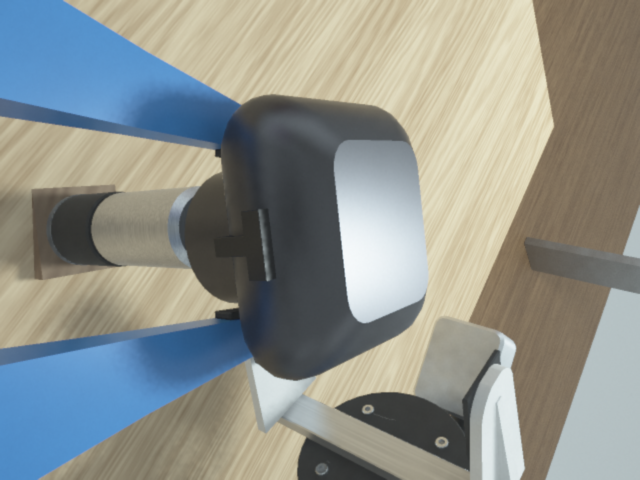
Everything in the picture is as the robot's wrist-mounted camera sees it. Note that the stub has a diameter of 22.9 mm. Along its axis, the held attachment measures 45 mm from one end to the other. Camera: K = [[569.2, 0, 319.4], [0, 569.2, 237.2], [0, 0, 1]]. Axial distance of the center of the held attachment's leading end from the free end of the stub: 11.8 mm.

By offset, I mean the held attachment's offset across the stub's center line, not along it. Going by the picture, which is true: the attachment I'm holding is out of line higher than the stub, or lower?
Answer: lower
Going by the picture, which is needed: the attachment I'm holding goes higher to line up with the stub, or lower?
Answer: higher
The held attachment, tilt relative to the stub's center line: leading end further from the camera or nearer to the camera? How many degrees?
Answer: 0°
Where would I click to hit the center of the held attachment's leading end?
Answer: (237, 236)
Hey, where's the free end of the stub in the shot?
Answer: (207, 227)
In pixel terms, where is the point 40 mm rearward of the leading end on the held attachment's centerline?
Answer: (365, 227)
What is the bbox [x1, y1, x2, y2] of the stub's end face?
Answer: [178, 193, 233, 262]
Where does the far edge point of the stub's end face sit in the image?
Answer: (233, 227)
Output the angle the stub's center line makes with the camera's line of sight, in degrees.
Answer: 40°
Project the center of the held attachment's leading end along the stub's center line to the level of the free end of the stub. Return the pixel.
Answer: (207, 236)
